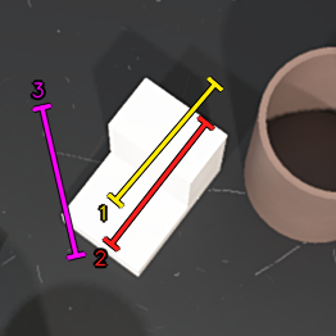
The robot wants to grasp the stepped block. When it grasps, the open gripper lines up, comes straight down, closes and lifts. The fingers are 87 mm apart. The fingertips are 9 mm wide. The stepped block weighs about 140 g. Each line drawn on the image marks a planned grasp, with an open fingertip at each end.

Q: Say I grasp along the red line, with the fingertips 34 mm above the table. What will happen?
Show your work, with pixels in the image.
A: Open fingertips: [111, 244] and [206, 122]
Way in: clear.
The fingers overlap it by 32 mm from their tips.
Width at the pads: 32 mm
Once gripped, the pads press on it head-on.
Weight: about 140 g
Center of mass: [156, 165], 14 mm horizontally from the middle of where it's gripped
The pads can hold that.
Answer: It's held firmly, and lifts cleanly.
